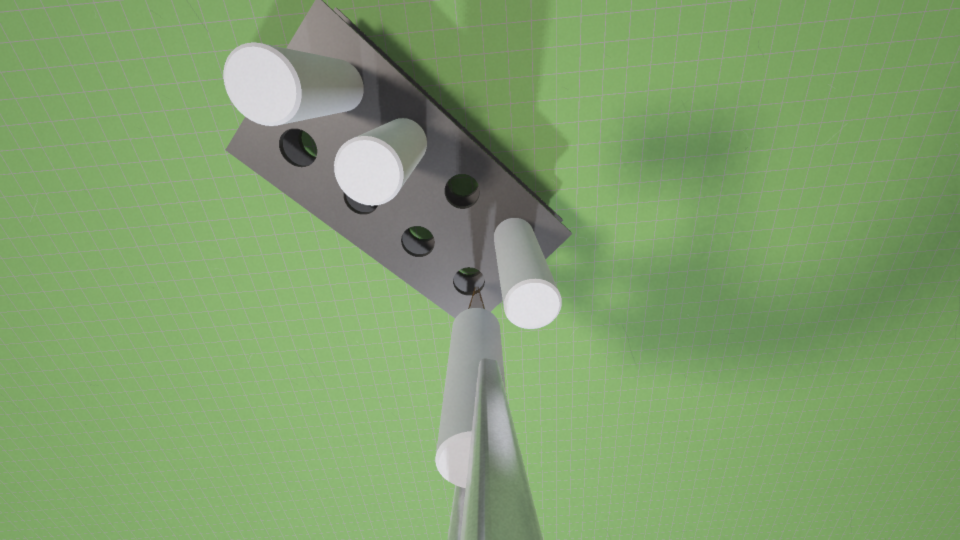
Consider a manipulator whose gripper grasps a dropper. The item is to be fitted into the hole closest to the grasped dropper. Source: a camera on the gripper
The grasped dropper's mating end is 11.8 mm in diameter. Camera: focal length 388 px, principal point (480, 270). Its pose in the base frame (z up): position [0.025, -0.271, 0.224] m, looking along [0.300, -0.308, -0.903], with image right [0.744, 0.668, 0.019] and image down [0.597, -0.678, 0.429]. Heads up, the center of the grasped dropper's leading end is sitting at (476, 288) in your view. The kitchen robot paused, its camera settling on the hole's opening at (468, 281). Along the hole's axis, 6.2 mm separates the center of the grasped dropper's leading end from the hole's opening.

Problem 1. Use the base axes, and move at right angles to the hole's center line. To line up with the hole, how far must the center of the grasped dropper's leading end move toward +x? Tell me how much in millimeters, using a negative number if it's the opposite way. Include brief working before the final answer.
Move to the right ≈ -4.2 mm, along [0.75, 0.67, 0.00]
Move away from the viewer ≈ -0.8 mm, along [0.67, -0.75, 0.00]
x: -4.2 × 0.75 + -0.8 × 0.67 = -3.7 mm
So: -3.7

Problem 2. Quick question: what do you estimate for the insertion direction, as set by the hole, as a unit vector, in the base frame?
[0.00, 0.00, -1.00]

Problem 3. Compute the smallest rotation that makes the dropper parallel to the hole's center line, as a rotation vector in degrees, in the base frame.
[2, 3, 0]

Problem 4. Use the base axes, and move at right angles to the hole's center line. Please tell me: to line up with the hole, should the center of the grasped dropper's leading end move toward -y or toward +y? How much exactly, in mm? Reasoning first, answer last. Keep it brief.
Move to the right ≈ -4.2 mm, along [0.75, 0.67, 0.00]
Move away from the viewer ≈ -0.8 mm, along [0.67, -0.75, 0.00]
y: -4.2 × 0.67 + -0.8 × -0.75 = -2.2 mm
So: 2.2 mm -y

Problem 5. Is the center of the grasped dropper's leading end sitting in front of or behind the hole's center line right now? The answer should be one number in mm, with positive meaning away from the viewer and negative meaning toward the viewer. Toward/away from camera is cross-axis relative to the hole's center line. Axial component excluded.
0.8

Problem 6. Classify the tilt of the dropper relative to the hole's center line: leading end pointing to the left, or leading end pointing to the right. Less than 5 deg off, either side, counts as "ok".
ok

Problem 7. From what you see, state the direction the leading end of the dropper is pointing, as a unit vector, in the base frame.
[0.05, -0.03, -1.00]

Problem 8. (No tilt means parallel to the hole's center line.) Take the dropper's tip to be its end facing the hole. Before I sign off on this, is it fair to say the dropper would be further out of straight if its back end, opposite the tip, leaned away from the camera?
No

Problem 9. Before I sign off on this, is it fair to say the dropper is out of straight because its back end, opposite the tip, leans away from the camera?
No

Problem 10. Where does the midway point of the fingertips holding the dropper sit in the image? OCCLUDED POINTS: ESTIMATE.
(480, 396)

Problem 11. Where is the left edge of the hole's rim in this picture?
(452, 281)

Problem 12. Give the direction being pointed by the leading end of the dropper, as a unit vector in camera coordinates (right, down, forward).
[0.00, -0.38, 0.93]

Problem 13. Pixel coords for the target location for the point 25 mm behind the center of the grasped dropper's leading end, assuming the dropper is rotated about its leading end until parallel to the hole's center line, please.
(477, 313)

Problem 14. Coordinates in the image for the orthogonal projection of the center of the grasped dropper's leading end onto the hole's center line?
(468, 287)

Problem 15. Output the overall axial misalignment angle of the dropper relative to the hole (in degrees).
3
